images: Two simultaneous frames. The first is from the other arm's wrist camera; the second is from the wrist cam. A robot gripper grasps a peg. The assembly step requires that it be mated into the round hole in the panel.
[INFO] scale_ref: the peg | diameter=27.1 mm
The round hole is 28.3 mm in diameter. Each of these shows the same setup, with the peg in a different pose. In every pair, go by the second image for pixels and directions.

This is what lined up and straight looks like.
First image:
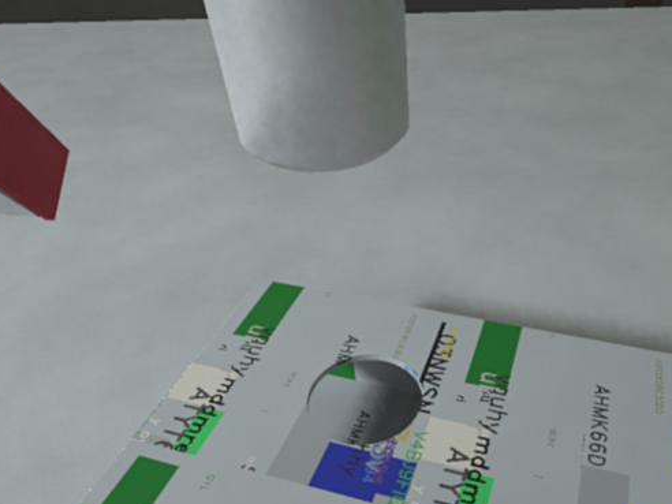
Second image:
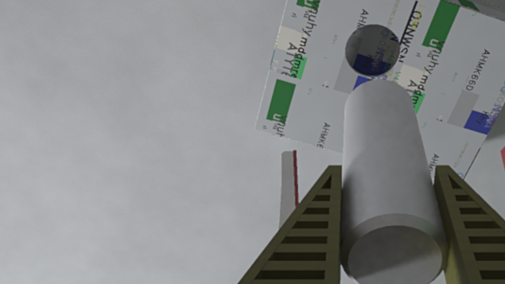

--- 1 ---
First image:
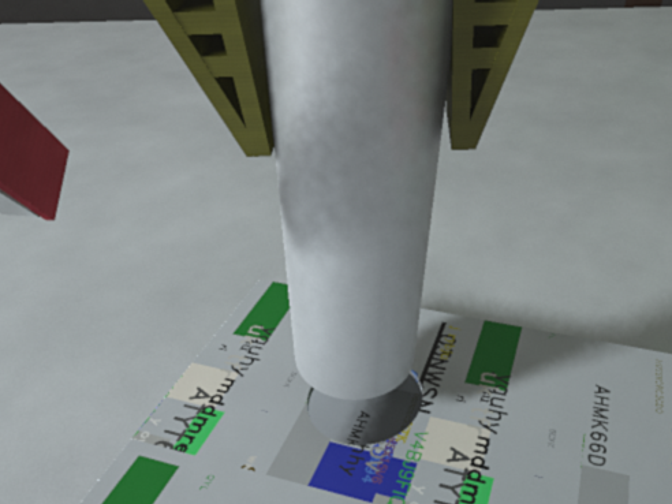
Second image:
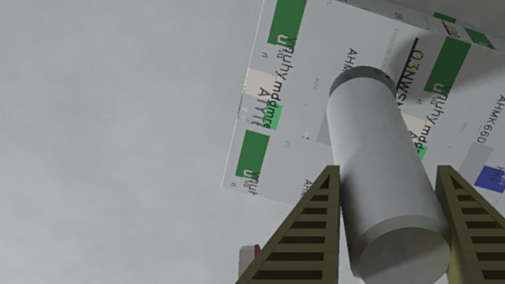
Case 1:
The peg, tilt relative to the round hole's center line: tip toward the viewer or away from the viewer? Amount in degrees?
Toward, 1°
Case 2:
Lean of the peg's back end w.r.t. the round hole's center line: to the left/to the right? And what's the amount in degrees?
Right, 7°
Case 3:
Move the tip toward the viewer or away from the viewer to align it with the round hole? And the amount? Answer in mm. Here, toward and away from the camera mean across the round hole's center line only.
Away, 2 mm
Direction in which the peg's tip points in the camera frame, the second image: [-0.11, -0.53, 0.84]
